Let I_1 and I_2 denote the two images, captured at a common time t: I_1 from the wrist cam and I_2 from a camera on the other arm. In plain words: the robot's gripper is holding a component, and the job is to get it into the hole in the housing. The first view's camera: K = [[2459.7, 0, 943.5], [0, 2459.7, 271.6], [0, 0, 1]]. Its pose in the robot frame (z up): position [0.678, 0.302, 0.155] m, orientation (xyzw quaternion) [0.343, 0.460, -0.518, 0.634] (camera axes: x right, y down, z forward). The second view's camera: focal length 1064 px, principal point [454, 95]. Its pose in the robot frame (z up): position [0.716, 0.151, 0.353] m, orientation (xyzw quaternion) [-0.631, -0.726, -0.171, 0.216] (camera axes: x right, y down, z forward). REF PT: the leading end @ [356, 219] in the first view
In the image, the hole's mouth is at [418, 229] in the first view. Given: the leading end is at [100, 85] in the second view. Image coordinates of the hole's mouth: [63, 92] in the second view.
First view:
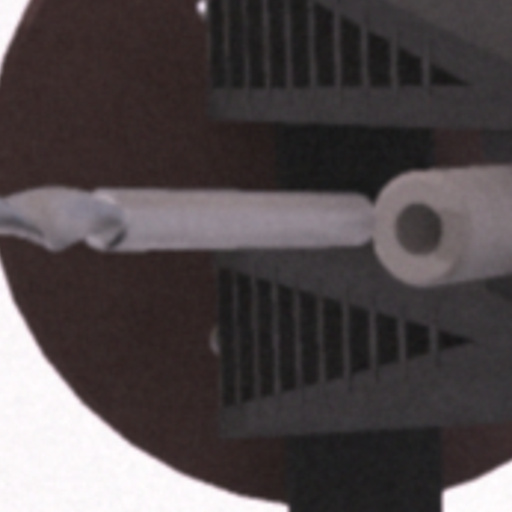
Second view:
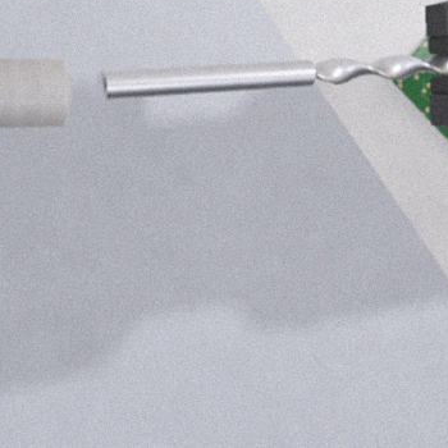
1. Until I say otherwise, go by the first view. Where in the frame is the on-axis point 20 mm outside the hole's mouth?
[226, 251]
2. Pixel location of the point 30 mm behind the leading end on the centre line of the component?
[25, 219]
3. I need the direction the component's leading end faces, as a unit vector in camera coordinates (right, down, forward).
[0.32, -0.02, 0.95]
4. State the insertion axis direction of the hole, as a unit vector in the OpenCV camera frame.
[0.32, -0.08, 0.95]
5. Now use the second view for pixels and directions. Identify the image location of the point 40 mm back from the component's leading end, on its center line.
[427, 66]
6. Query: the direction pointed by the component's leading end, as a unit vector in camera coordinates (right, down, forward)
[-0.83, 0.06, -0.55]
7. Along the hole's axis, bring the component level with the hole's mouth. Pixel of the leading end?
[69, 85]
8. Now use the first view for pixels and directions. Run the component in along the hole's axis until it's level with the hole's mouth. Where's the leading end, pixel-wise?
[383, 217]
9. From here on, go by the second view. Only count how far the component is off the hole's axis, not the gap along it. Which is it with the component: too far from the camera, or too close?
Too close to the camera, 2.5 mm.
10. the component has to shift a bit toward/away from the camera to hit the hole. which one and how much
away, 2.5 mm
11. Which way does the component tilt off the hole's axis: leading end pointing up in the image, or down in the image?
Down
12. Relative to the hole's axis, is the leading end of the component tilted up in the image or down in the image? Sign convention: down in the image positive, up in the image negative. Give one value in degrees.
3
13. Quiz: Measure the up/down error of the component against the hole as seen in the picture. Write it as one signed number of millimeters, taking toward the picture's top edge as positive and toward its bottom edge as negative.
+0.7 mm
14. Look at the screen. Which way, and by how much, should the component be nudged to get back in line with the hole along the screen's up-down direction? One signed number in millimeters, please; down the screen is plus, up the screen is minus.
+0.7 mm
